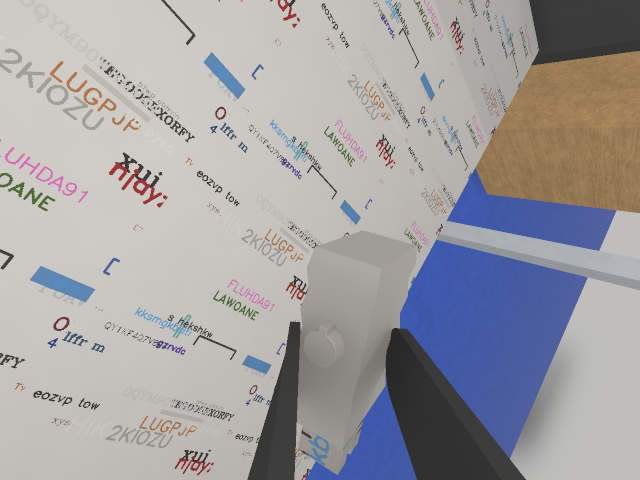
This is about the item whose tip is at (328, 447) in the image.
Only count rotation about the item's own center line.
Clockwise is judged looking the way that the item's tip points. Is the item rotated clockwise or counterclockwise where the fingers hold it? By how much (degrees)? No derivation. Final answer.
Clockwise, 32.0 degrees
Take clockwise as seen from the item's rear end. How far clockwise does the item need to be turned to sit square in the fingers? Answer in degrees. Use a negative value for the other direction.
-32.0
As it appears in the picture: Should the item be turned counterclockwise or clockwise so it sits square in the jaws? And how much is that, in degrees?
Counterclockwise, 32.0 degrees
